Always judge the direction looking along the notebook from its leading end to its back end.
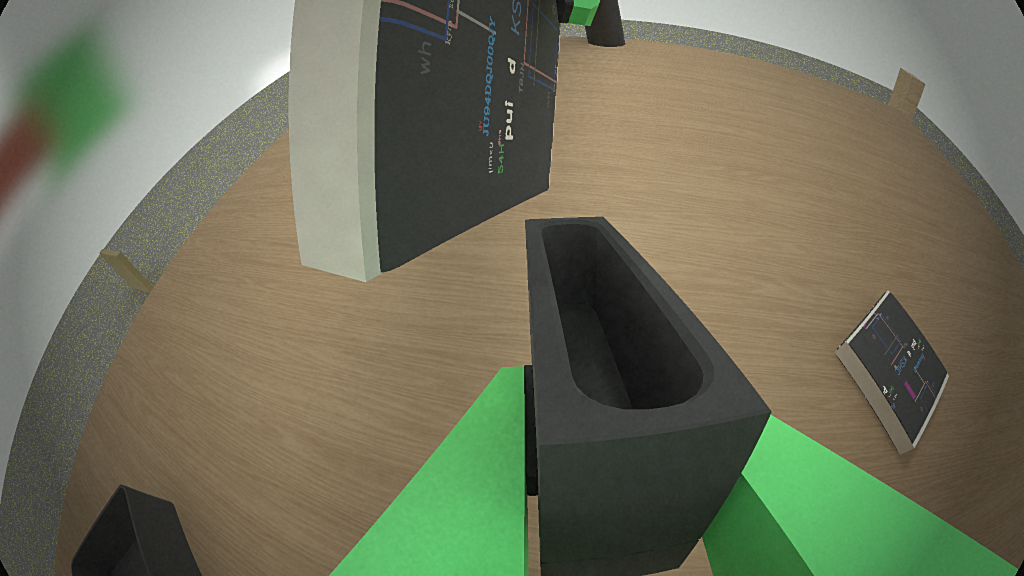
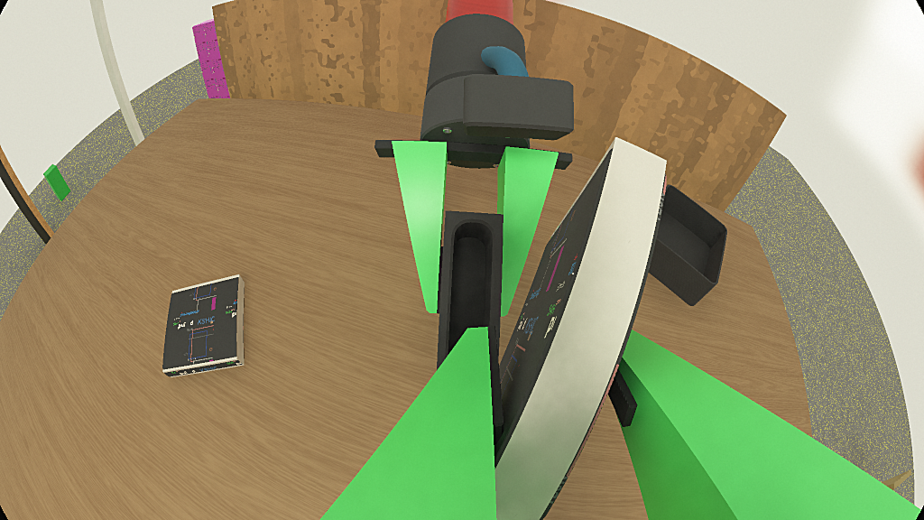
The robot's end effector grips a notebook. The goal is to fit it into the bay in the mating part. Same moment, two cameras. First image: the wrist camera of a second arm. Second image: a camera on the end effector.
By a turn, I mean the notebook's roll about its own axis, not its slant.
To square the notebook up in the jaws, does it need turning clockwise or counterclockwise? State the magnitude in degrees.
clockwise, 26 degrees
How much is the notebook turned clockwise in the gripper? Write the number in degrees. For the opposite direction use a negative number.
-26
